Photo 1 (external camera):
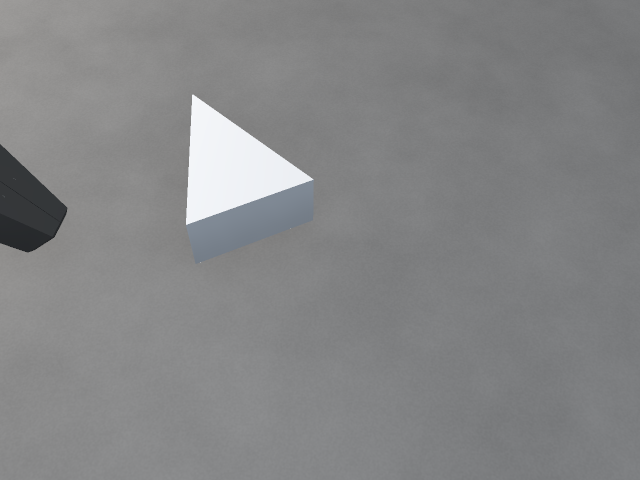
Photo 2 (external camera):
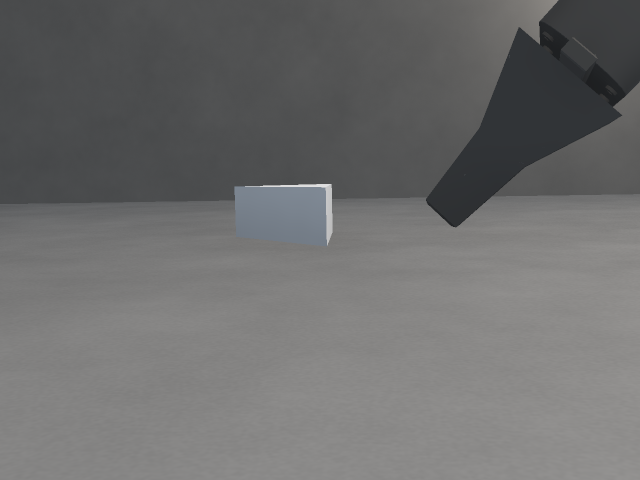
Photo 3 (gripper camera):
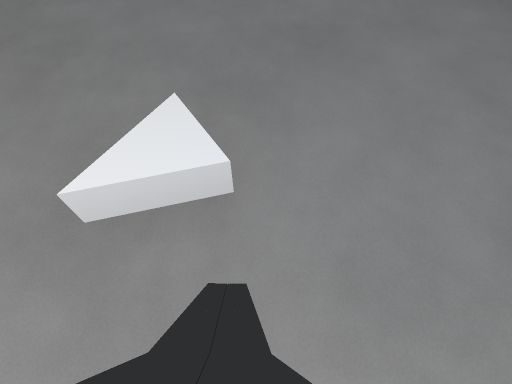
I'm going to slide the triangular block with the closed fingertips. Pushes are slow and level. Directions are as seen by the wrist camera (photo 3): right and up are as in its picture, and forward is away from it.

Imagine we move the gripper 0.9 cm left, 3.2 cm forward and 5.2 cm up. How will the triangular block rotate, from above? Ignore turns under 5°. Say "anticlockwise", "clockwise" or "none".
anticlockwise

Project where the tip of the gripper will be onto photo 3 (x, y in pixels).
(213, 157)
